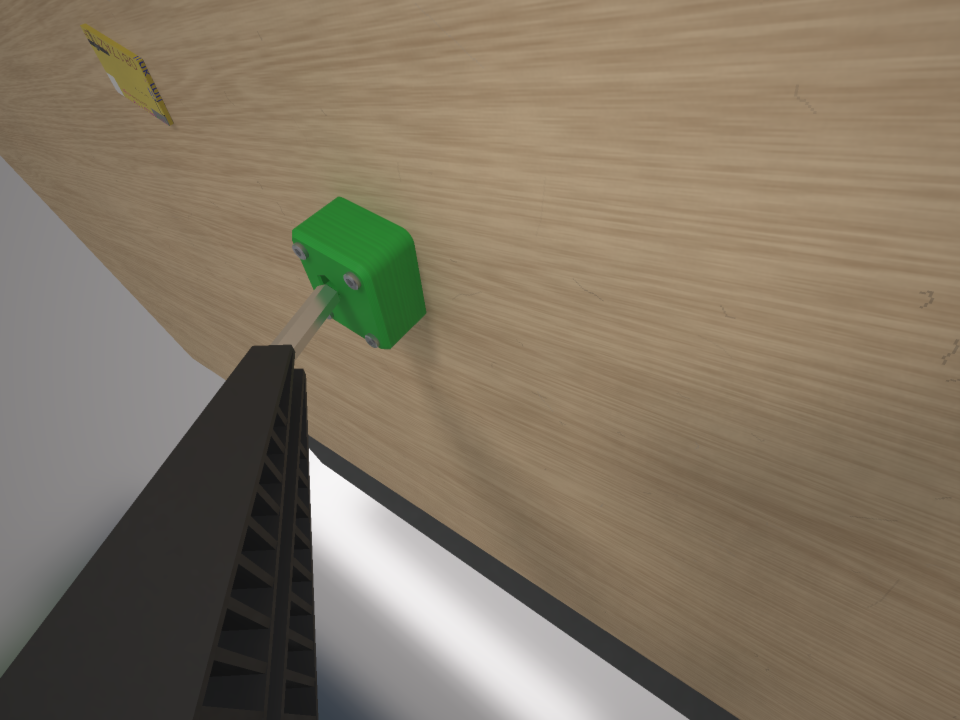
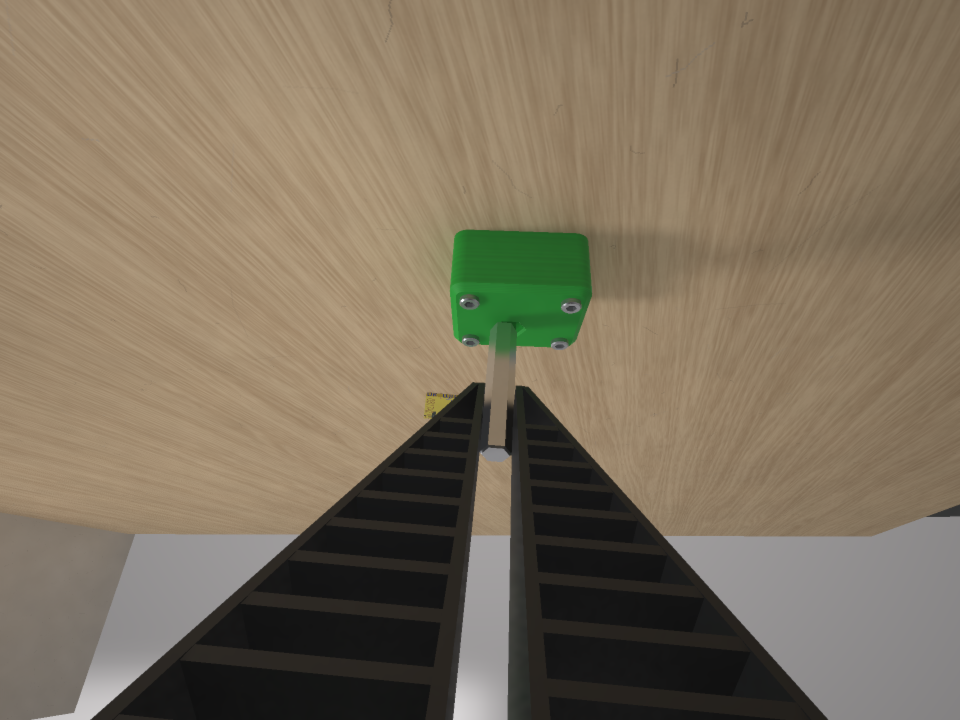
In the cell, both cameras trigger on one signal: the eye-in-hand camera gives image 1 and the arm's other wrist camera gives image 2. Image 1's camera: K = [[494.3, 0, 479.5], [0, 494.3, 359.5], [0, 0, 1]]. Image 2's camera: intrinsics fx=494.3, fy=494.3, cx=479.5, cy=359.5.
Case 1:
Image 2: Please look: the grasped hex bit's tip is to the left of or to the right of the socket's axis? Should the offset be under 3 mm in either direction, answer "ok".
ok
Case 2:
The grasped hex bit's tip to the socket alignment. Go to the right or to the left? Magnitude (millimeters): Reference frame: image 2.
1.8 mm right
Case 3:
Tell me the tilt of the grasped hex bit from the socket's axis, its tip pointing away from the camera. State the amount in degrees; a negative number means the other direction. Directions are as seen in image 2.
16
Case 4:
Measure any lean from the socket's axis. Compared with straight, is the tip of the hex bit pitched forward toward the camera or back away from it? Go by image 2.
The tip is pitched back away from the camera.
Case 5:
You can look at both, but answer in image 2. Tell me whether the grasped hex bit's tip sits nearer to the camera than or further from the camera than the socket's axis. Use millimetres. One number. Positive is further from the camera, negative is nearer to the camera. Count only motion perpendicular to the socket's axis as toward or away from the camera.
-3.9
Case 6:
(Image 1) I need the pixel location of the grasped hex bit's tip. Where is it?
[329, 292]
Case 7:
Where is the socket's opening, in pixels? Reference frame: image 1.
[328, 286]
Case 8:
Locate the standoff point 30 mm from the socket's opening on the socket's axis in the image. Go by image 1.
[251, 350]
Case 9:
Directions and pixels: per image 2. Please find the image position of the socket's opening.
[509, 329]
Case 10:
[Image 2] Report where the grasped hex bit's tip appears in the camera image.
[503, 329]
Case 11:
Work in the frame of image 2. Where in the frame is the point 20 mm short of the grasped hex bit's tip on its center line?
[500, 382]
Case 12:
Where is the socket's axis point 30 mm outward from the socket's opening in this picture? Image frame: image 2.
[508, 424]
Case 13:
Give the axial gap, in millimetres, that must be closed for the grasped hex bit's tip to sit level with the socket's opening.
2.6 mm
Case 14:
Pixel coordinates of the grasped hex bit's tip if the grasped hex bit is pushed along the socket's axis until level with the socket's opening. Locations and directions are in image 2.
[503, 322]
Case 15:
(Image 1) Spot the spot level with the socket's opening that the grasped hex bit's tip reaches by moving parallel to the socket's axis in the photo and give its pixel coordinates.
[335, 287]
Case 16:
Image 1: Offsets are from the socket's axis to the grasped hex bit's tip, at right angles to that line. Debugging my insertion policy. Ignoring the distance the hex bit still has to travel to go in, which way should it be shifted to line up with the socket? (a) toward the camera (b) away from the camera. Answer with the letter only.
b
